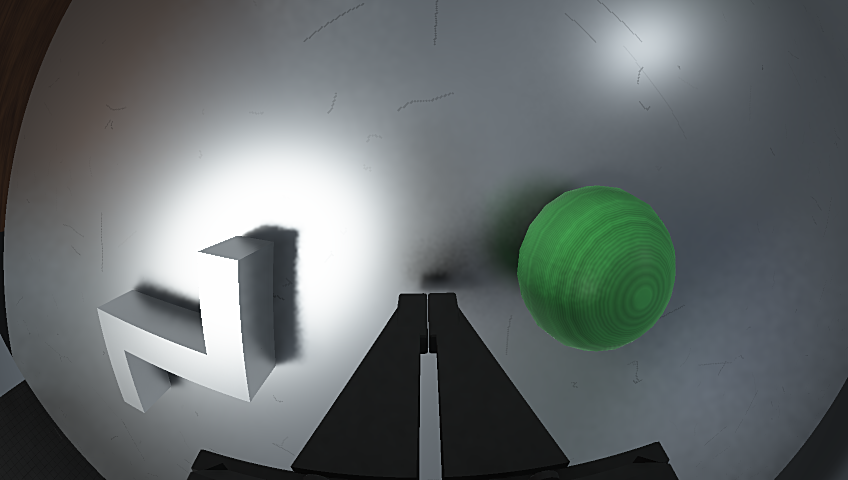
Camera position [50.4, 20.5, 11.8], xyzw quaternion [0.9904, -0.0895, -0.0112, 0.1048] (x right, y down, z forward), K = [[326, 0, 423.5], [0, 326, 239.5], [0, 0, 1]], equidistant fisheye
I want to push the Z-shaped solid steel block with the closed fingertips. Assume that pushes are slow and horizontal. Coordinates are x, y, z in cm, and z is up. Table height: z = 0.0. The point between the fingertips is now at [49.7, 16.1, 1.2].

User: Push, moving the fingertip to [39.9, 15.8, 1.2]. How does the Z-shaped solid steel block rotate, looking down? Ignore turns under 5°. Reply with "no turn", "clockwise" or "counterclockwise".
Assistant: no turn

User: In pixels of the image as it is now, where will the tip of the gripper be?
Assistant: [206, 333]

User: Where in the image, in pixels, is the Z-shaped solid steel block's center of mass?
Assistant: [177, 338]

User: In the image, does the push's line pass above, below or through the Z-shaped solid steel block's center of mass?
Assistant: Through it

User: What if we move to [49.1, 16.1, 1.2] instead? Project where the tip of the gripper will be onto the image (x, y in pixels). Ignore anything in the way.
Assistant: [410, 304]

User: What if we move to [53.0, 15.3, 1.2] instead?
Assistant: [521, 304]

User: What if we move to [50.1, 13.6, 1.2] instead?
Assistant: [449, 358]
